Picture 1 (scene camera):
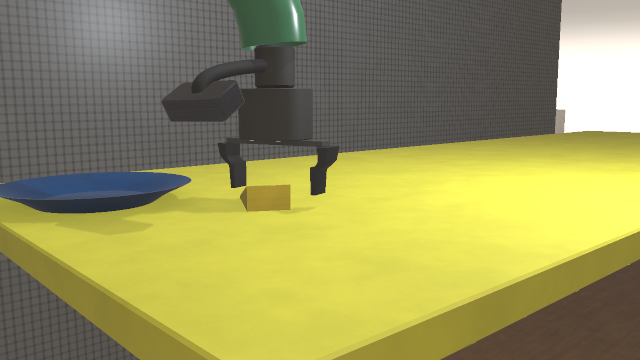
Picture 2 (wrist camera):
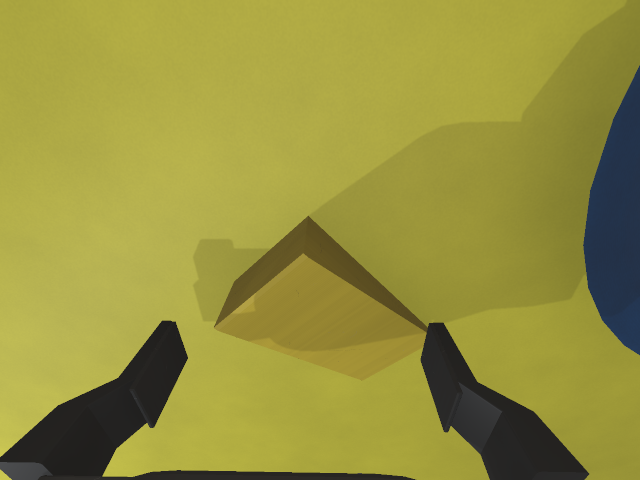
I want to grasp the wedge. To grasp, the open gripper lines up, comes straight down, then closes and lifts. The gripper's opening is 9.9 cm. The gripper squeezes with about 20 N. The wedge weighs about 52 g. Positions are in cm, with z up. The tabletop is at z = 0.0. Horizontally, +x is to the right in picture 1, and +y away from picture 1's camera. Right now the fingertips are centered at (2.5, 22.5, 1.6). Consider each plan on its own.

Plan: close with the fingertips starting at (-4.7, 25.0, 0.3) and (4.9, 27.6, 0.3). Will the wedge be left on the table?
No.

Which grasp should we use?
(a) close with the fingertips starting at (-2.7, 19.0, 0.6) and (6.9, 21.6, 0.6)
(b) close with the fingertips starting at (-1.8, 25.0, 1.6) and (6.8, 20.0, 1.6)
(a)

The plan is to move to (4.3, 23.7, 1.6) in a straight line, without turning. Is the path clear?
Yes.

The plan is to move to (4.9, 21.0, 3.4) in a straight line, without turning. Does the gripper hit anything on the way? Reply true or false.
false

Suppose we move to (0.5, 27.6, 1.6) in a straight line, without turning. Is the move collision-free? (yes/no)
yes
